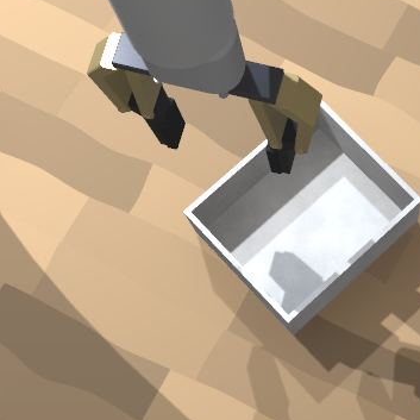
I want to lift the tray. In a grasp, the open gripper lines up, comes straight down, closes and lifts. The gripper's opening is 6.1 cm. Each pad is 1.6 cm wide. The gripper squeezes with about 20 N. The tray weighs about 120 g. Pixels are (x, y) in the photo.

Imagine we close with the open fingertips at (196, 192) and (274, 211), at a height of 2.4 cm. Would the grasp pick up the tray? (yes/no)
yes
